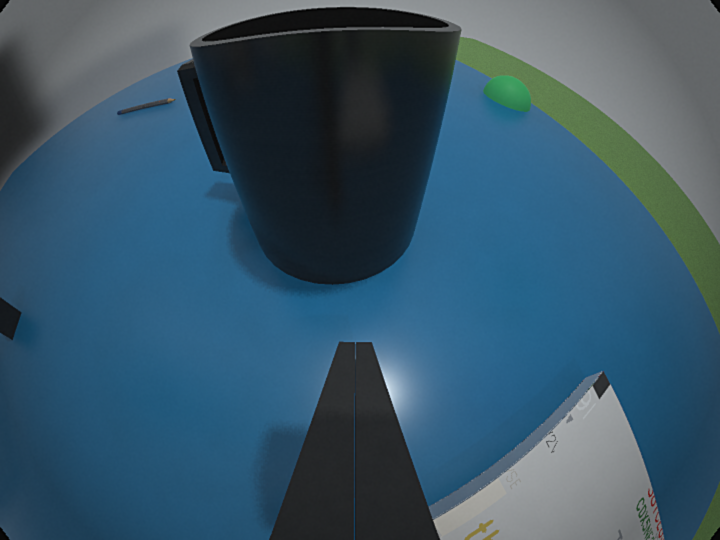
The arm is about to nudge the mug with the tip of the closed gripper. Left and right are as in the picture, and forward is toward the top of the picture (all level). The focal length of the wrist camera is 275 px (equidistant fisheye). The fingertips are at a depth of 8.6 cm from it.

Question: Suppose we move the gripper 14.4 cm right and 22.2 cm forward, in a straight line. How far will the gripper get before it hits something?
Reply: All the way

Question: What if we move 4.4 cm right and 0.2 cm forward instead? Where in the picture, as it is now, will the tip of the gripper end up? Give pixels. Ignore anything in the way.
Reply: (480, 344)

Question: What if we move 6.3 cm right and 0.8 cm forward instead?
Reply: (520, 327)

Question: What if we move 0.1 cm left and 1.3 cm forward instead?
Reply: (352, 319)

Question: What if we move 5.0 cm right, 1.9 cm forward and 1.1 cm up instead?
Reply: (500, 286)

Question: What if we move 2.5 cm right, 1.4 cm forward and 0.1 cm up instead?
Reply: (426, 314)

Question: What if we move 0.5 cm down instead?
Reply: (355, 359)
